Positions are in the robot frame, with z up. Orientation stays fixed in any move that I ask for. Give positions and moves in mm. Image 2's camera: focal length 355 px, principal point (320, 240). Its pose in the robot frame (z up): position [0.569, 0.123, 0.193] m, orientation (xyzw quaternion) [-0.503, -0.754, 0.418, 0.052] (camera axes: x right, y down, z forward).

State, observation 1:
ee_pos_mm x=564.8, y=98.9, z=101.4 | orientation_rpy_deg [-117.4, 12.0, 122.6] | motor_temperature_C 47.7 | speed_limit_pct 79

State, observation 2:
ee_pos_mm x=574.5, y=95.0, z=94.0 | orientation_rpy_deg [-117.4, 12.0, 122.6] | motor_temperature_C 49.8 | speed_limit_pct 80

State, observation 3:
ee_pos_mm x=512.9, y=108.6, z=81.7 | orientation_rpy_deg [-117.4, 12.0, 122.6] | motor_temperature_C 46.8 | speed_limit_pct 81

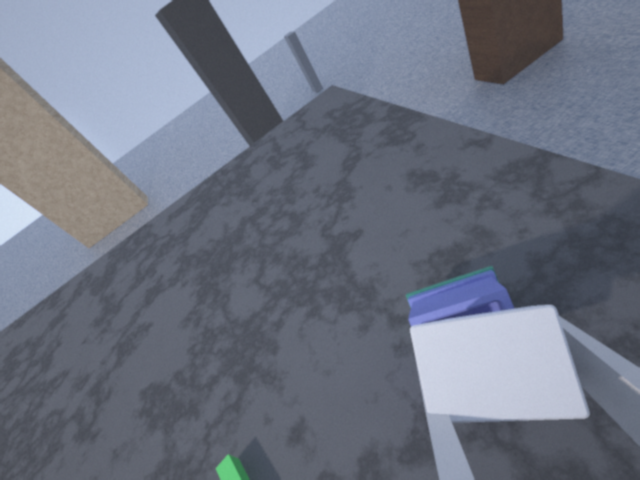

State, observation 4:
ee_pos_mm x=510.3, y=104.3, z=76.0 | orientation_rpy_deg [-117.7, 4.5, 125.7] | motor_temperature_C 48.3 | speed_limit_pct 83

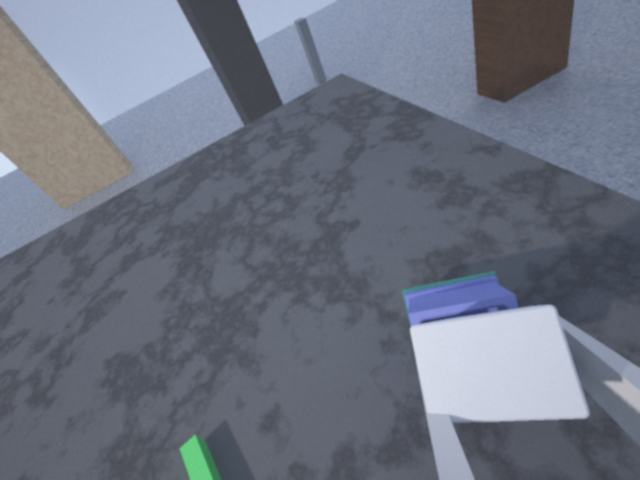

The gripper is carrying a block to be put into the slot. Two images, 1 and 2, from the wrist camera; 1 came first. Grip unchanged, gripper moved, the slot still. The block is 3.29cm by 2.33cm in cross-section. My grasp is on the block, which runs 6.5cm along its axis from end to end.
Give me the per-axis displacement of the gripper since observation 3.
x=-2.6, y=-4.3, z=-5.7
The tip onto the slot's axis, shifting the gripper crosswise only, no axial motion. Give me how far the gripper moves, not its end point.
x=5.2, y=-8.0, z=-0.5
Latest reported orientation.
[-117.7, 4.5, 125.7]
